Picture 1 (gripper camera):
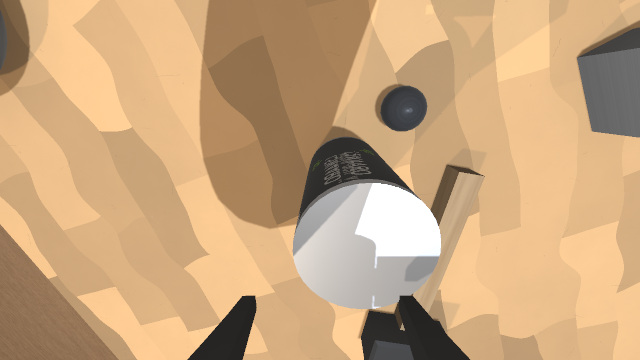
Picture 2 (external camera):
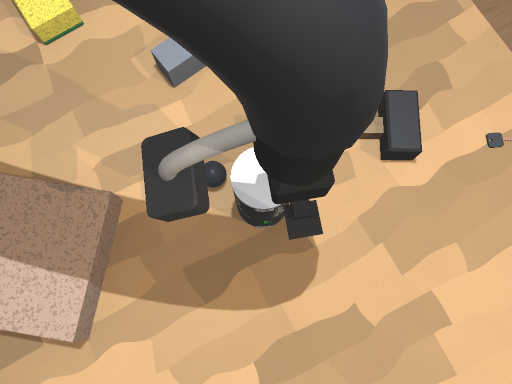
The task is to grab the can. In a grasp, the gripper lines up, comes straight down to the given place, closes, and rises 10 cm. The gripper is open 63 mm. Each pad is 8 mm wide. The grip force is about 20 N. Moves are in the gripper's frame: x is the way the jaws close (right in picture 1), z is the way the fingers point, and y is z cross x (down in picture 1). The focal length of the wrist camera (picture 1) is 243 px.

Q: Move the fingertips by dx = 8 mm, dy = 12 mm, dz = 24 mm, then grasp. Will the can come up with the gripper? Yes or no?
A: No
